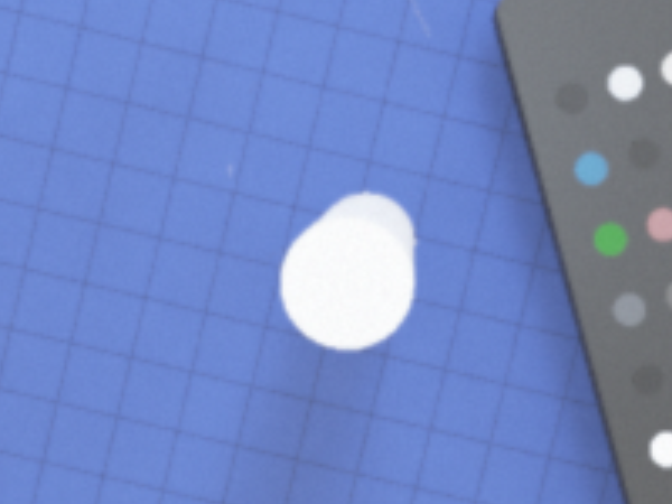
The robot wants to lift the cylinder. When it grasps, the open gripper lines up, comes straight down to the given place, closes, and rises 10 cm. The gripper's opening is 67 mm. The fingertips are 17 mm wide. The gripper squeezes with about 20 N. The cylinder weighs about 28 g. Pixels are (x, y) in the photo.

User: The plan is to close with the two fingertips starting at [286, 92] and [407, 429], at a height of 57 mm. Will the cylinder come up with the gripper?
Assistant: Yes.
